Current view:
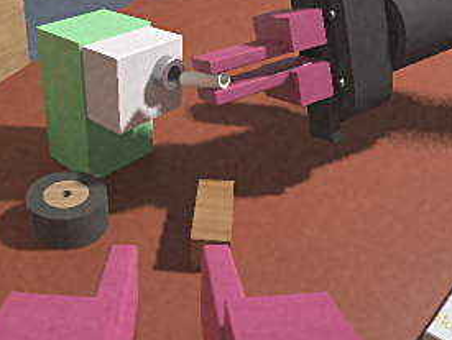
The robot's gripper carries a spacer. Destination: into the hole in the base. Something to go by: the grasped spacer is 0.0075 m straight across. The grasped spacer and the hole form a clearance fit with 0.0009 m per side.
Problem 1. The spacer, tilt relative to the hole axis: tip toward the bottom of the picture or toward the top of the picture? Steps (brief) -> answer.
Tip at (185, 79)
20 mm back along its center line: (217, 79)
If it were straight, that would be at (218, 91)
The difference has a component of 10.4 px toward the top of the picture
At about 2.23 px/mm, that's 10.4 / 2.23 = 4.7 mm
Its rear end leans asin(4.7 / 20) = 14° that way, so its tip points toward the bottom of the picture
Answer: down
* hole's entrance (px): (173, 74)
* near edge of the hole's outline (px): (168, 72)
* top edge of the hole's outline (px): (177, 65)
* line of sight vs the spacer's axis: 45°
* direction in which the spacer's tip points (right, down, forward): [-0.69, 0.01, 0.72]
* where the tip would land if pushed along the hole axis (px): (171, 74)
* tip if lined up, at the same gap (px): (187, 79)
